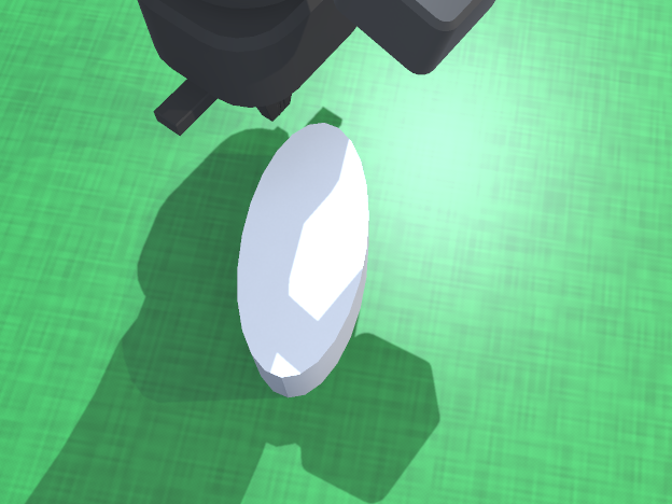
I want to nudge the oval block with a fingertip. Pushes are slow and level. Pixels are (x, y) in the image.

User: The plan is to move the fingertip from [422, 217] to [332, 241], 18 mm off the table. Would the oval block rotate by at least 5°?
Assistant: No
